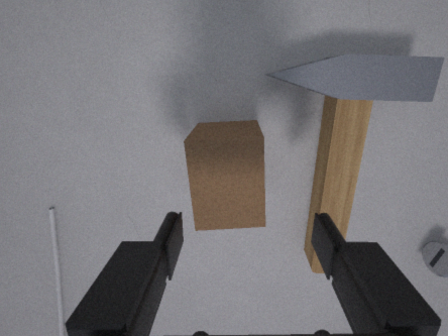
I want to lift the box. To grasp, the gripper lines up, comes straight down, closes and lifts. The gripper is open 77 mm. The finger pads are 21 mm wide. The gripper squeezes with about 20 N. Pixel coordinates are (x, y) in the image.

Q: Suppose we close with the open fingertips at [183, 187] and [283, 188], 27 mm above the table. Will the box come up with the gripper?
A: Yes
